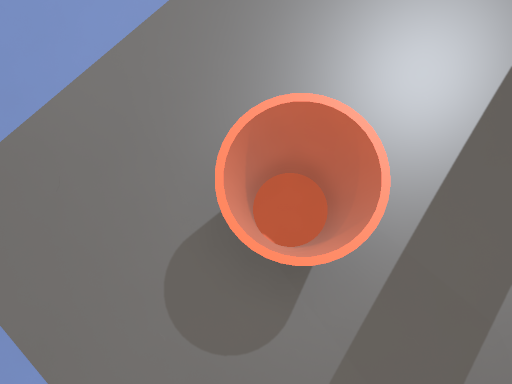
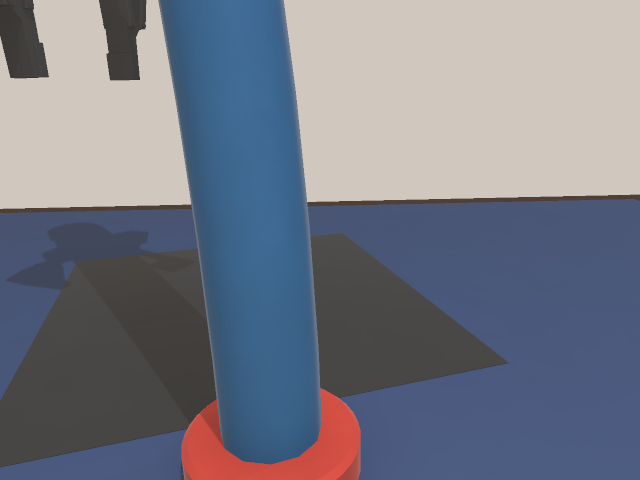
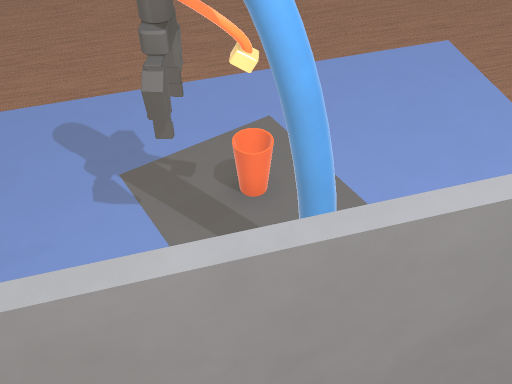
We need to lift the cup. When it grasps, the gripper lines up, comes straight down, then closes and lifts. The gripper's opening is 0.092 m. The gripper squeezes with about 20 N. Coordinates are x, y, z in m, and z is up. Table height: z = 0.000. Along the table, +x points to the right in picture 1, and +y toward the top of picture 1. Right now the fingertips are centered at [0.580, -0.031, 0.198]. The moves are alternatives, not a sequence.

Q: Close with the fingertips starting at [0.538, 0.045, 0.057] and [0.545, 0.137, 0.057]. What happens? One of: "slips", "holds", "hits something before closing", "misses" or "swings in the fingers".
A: slips

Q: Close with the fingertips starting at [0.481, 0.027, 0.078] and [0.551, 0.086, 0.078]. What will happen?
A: It's held firmly, and lifts cleanly.

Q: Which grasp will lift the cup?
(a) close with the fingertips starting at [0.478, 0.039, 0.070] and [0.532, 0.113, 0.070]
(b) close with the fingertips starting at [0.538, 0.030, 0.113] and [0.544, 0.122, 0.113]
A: (a)

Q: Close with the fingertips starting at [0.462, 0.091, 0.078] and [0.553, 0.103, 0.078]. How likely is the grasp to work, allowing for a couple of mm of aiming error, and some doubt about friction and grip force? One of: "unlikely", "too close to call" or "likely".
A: likely

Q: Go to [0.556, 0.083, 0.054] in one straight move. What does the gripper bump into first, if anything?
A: The cup

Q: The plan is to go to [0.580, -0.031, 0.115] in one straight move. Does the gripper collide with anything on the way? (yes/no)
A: no
